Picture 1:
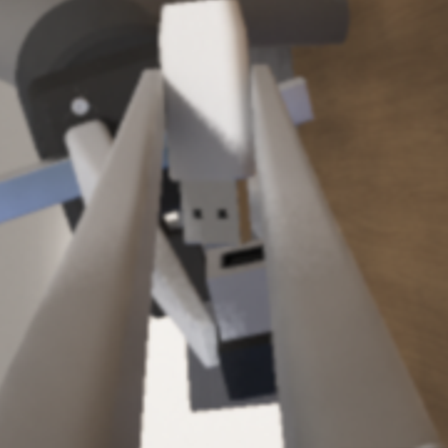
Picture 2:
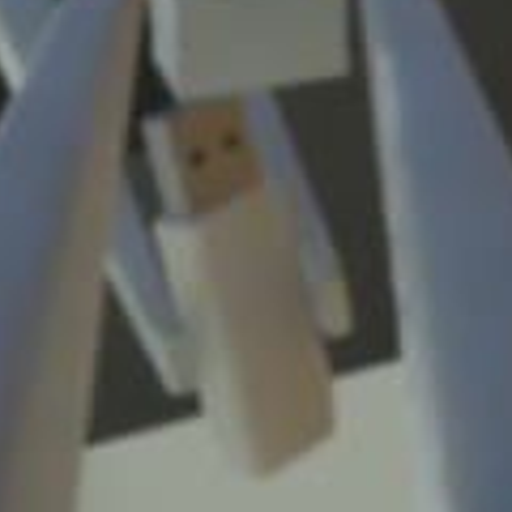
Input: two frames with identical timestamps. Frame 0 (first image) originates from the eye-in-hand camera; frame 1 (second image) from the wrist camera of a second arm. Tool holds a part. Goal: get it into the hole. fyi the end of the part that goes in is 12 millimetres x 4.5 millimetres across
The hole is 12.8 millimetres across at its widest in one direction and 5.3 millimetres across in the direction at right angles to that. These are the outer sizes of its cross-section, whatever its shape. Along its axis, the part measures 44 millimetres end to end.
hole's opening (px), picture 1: (256, 254)
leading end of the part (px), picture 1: (218, 242)
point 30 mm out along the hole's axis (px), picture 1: (220, 107)
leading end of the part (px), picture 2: (190, 103)
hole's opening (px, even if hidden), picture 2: (249, 65)
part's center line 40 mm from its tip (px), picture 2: (274, 416)
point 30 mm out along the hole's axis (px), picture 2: (258, 290)
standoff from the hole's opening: 6.5 mm
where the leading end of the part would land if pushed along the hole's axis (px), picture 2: (187, 53)
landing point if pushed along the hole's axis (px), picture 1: (226, 274)

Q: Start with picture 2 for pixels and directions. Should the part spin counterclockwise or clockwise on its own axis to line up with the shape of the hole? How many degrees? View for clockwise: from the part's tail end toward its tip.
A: counterclockwise, 27°

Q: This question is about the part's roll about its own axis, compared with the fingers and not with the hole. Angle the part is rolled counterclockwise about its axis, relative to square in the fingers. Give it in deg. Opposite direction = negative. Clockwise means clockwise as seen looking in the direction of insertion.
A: -29

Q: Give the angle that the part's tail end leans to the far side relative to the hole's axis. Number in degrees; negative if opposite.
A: -13

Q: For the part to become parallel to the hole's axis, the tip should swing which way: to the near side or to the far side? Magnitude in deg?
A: near side, 13°

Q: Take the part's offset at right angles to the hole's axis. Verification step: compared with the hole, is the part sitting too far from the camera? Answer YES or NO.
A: YES

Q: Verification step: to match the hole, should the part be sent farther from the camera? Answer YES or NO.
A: NO

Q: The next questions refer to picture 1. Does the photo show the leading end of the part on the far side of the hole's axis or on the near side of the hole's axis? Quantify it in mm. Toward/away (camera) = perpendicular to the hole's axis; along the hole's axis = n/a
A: near side, 5.0 mm

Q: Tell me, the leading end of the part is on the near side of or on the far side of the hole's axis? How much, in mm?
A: near side, 5.0 mm

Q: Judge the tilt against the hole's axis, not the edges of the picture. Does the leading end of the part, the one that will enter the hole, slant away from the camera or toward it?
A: toward

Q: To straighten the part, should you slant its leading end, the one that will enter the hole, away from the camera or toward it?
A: away
